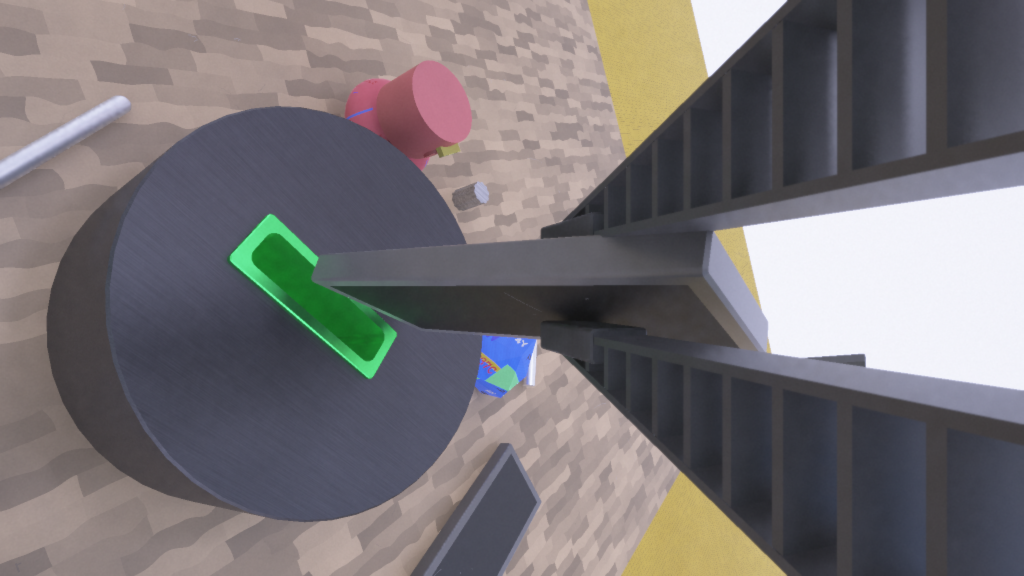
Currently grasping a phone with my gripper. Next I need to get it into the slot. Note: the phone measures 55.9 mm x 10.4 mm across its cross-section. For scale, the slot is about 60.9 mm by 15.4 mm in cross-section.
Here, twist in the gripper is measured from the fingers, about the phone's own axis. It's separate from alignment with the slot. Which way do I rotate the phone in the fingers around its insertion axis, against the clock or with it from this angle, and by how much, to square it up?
Against the clock, 22°
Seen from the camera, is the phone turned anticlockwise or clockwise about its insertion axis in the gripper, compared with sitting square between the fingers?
Clockwise
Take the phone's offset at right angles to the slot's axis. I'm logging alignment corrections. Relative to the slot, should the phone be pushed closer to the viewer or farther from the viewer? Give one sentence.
It should be pushed closer to the viewer.
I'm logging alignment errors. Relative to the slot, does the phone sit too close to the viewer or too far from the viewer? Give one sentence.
It sits too far from the viewer.
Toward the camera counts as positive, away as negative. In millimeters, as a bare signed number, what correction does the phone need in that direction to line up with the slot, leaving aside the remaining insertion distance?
14.2
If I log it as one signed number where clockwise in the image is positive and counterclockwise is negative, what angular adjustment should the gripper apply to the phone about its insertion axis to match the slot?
20°
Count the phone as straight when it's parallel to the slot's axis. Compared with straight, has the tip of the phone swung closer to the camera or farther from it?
farther
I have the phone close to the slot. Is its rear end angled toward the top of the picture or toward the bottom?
Bottom
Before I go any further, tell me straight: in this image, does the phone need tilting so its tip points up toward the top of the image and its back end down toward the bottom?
No
